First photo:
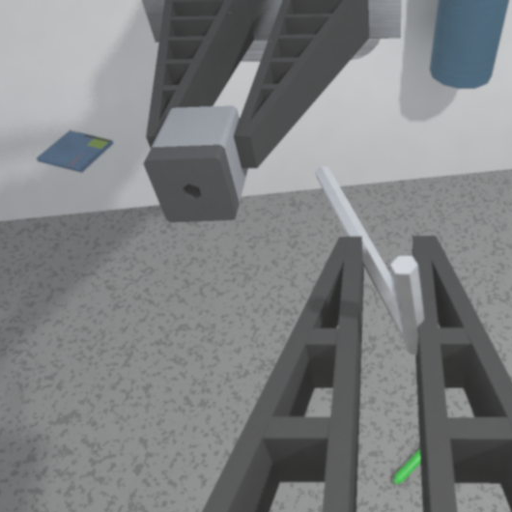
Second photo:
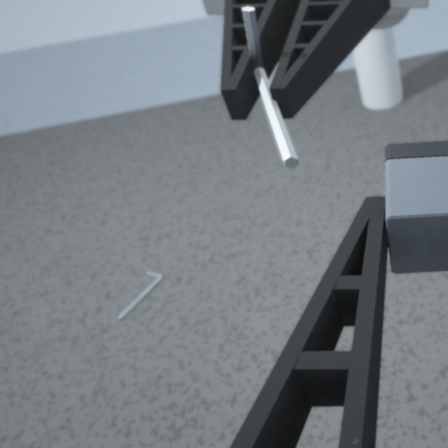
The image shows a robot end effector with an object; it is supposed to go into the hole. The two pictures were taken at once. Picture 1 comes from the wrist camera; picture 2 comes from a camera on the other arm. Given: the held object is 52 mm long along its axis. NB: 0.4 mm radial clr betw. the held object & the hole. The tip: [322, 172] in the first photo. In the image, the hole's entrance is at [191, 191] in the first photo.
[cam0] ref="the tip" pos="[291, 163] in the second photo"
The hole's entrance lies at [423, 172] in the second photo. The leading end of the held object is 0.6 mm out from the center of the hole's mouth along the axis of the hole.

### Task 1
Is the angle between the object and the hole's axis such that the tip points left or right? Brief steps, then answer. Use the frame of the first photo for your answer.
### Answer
Tip at [322, 172]
50 mm back along its center line: [413, 336]
If it were straight, that would be at [308, 355]
The difference has a component of 94.7 px right
At about 6.08 px/mm, that's 94.7 / 6.08 = 15.6 mm
Its tail end leans asin(15.6 / 50) = 18° that way, so its tip points left
So: left

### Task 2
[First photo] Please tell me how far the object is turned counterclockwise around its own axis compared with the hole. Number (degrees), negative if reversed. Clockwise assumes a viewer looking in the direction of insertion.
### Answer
7

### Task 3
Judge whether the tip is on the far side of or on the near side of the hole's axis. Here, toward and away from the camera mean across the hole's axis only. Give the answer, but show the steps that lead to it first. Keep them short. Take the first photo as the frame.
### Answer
The first photo: tip at [322, 172], hole at [191, 191]
The second photo: tip at [291, 163], hole at [423, 172]
Let g be the gap along the axis, d the offset away from the first photo's camera, and s the offset to the right in the first photo
s ≈ 27.2 mm
In the first photo it looks -14.6 mm out along the axis: 0.64 g + 0.76 d - 0.13 s = -14.6
In the second photo it looks 5.3 mm out along the axis: 0.63 g - 0.74 d - 0.24 s = 5.3
Solving: g = 0.8 mm, d = -15.3 mm
So: near side

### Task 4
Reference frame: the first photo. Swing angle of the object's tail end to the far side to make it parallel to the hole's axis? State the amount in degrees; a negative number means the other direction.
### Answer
7
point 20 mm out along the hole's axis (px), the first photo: [170, 250]
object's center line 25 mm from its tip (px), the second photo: [272, 111]
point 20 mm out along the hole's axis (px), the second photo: [418, 126]
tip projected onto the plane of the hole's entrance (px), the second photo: [291, 164]
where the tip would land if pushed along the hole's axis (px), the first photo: [322, 170]
